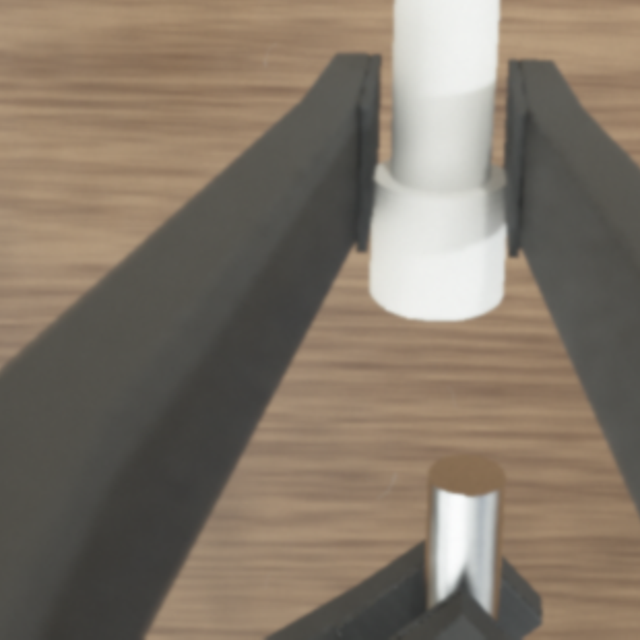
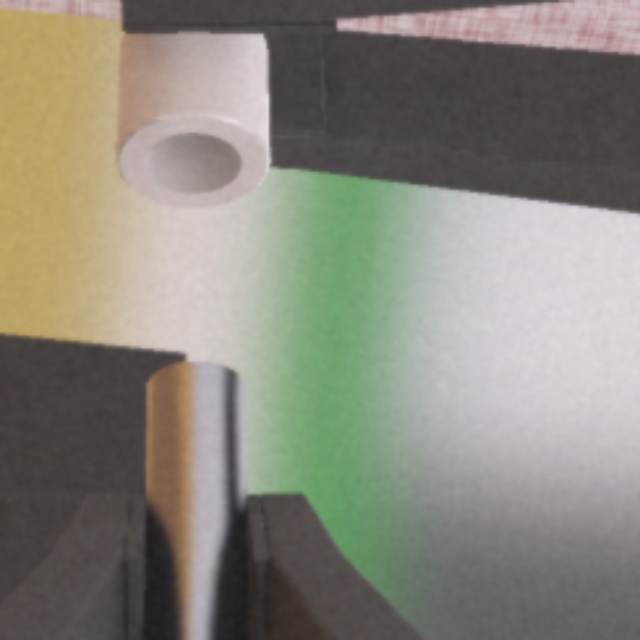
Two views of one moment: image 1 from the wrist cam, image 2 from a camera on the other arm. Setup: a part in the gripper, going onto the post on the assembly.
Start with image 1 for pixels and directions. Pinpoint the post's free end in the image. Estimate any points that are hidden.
[466, 475]
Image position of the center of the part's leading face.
[436, 292]
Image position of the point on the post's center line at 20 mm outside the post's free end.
[473, 320]
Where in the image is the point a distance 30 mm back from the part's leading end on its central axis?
[445, 41]
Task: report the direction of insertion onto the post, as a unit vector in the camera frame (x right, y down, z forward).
[-0.03, 0.97, 0.23]
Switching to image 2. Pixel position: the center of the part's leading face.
[193, 164]
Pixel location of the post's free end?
[196, 386]
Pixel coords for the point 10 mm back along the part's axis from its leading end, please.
[193, 86]
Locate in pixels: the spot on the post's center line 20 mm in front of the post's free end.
[196, 216]
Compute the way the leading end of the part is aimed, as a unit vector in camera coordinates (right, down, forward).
[0.00, 0.87, -0.49]
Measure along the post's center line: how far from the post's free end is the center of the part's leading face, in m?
0.023 m
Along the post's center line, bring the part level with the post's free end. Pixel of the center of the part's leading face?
[192, 362]
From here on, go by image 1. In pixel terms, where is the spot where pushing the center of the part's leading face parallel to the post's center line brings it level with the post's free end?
[429, 472]
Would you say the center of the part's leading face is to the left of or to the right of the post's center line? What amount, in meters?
Left, 0.004 m
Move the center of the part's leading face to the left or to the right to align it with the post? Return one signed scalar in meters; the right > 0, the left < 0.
0.004
